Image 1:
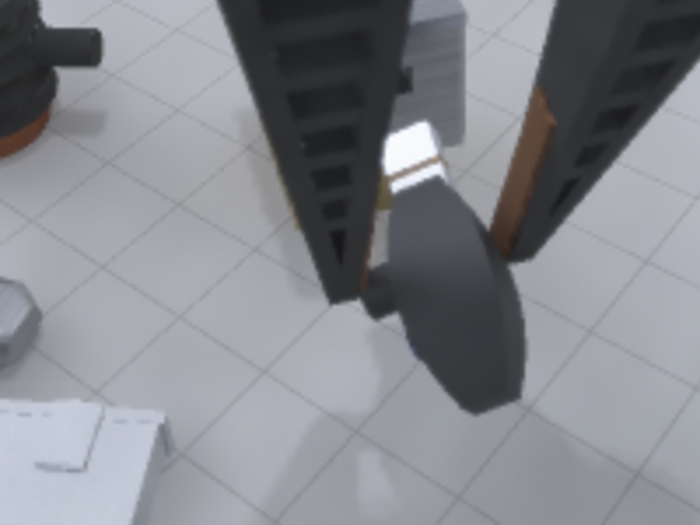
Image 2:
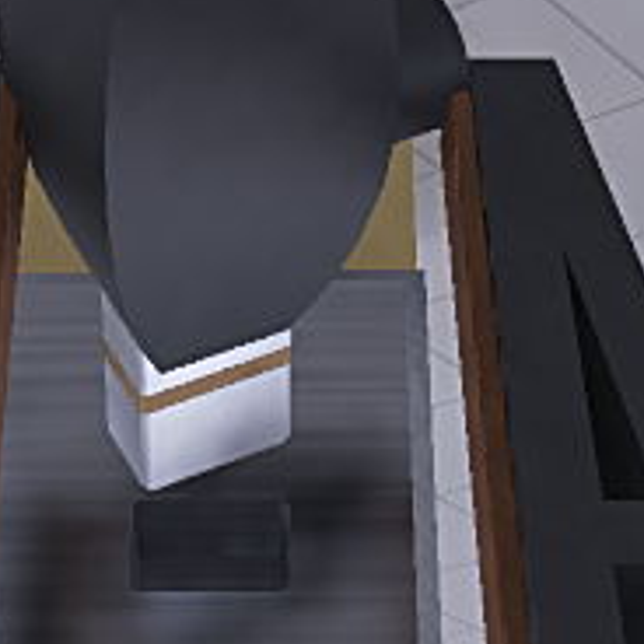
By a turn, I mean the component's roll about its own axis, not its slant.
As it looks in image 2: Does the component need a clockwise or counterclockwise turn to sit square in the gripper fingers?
Clockwise
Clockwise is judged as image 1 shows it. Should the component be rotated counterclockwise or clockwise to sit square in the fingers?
Clockwise
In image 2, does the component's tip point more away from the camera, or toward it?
Away
